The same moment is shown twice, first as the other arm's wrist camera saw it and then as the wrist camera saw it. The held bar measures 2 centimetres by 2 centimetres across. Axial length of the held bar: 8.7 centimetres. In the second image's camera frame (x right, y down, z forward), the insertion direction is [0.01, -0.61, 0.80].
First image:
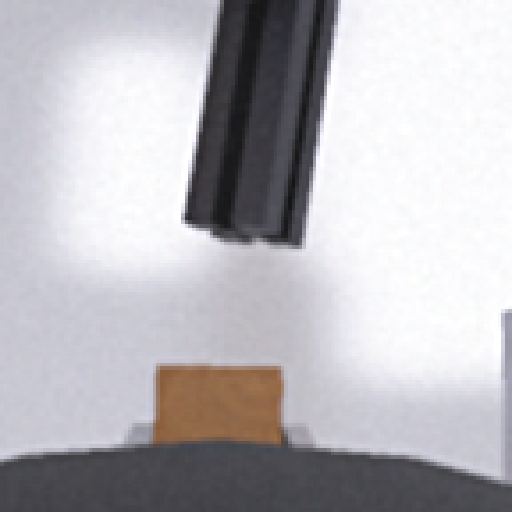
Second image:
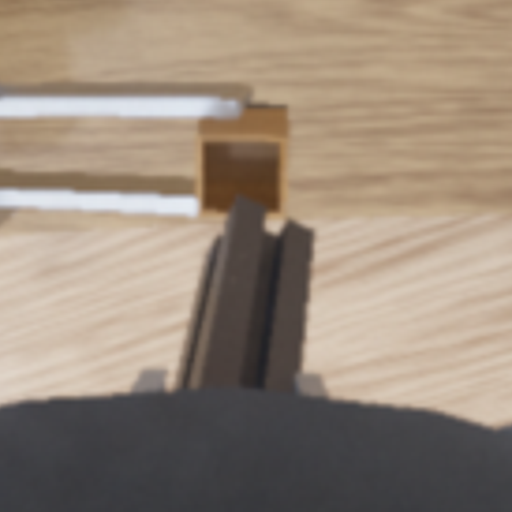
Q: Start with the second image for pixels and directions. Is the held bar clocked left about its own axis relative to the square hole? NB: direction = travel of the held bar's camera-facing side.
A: no
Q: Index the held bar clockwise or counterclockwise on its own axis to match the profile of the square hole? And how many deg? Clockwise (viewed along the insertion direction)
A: 24° counterclockwise
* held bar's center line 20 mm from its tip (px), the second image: (250, 295)
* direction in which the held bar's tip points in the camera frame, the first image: [-0.16, 0.99, 0.05]
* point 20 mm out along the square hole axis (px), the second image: (242, 210)
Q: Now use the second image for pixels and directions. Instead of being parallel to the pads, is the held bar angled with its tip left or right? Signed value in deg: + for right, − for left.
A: +6
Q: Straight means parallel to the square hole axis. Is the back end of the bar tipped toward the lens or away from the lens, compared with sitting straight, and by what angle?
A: Away from the lens, 8°
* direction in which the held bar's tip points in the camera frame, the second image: [0.12, -0.71, 0.70]
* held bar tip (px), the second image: (259, 242)
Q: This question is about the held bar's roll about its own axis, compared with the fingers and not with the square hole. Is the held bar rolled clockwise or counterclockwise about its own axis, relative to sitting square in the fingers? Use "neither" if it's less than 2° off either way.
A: clockwise
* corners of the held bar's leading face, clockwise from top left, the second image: (239, 194), (315, 230), (277, 286), (204, 254)
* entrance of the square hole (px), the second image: (242, 177)
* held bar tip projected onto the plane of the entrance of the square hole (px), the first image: (239, 376)
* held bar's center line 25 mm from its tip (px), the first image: (260, 128)
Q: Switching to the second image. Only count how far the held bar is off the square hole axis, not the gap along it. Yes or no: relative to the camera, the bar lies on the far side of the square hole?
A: Yes
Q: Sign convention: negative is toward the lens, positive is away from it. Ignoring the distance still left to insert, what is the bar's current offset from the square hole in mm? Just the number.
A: 3.1
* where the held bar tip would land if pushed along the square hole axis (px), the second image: (257, 187)
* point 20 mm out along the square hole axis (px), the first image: (226, 279)
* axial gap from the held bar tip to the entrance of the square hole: 31.0 mm
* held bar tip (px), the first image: (243, 235)
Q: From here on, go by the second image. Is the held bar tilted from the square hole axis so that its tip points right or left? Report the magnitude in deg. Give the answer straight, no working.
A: 6° right
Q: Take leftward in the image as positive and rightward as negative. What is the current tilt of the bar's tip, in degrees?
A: -6°
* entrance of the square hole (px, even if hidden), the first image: (223, 373)
